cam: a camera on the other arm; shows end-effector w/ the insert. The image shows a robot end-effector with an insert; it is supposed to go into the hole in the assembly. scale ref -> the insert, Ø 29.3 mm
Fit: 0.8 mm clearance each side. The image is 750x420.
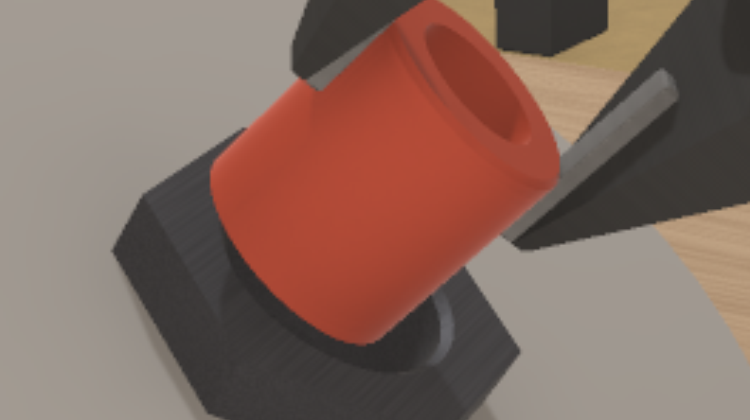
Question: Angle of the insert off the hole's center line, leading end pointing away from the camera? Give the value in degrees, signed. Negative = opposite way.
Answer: -7
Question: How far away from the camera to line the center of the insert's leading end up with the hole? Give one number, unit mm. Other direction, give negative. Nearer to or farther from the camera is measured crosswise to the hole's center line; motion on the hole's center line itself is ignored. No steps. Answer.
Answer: 5.7
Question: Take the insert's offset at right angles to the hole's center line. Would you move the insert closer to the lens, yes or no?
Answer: No
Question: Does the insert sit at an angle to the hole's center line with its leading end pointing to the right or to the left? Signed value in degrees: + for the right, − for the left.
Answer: -13
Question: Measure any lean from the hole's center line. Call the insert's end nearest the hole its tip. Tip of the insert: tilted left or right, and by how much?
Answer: Left by 13°
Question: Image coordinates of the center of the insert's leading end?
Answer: (301, 247)
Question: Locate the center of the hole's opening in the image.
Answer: (339, 276)
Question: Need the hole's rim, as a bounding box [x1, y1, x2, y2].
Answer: [230, 189, 445, 366]
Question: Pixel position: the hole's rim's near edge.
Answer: (303, 334)
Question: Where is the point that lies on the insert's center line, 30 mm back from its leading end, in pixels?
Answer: (475, 87)
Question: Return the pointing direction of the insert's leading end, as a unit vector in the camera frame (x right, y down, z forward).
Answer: [-0.70, 0.52, 0.48]
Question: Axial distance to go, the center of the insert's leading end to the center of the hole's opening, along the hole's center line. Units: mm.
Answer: 4.0 mm
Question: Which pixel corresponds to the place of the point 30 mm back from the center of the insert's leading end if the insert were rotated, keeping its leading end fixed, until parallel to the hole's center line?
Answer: (421, 57)
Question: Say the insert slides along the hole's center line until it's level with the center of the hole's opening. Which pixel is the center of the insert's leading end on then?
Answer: (286, 270)
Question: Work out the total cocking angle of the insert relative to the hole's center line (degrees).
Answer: 15 degrees
